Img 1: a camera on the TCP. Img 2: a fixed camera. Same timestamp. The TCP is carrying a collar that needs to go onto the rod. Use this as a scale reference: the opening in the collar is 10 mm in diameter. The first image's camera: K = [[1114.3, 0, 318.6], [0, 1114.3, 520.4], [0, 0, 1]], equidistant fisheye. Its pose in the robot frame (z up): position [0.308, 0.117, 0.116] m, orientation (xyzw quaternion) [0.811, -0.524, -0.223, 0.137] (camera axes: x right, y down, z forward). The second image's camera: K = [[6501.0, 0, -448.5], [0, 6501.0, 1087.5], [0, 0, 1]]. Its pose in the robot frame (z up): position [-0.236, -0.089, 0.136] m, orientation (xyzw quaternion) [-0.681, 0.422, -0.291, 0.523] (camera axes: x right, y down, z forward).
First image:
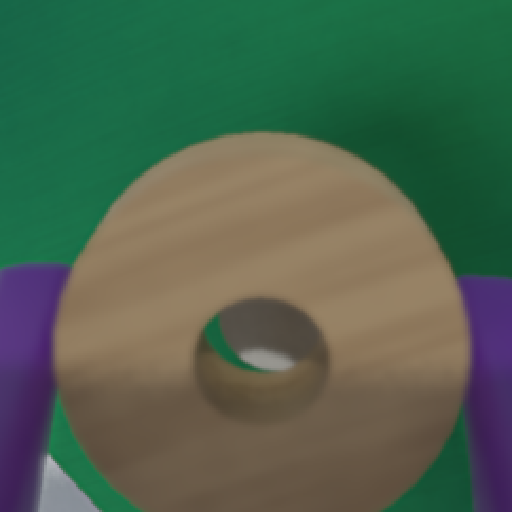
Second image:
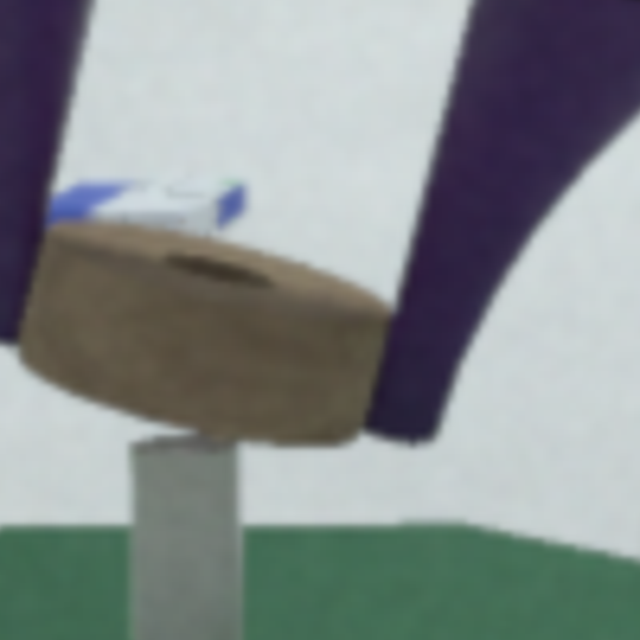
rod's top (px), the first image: [272, 318]
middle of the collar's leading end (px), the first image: [262, 316]
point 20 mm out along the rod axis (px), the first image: [198, 402]
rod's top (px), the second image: [184, 444]
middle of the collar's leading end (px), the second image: [187, 396]
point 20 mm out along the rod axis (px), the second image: [180, 213]
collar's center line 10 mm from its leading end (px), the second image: [215, 284]
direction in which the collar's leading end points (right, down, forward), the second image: [-0.21, 0.93, 0.31]
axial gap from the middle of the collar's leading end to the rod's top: 3.9 mm
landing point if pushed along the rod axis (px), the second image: [187, 441]
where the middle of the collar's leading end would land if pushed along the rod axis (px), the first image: [274, 302]

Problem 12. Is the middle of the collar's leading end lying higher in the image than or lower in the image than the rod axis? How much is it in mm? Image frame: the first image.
higher, 1.4 mm

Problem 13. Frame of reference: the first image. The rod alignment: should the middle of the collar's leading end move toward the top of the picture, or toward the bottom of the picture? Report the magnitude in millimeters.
down, 1.4 mm

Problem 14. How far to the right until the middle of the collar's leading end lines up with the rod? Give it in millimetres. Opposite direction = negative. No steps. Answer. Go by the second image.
-0.3

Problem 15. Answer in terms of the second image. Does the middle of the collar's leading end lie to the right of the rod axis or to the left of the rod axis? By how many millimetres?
right, 0.3 mm
